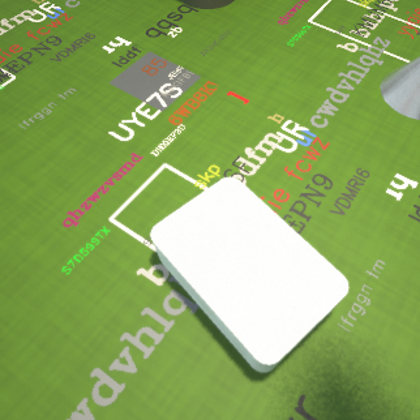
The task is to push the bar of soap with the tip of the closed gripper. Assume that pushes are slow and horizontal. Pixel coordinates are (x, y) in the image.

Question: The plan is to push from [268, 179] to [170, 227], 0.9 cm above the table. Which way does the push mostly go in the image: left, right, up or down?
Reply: left

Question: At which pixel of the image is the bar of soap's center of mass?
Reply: [245, 269]

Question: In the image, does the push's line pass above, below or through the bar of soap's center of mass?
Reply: Above it

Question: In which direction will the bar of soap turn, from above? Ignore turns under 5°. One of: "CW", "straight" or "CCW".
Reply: CCW
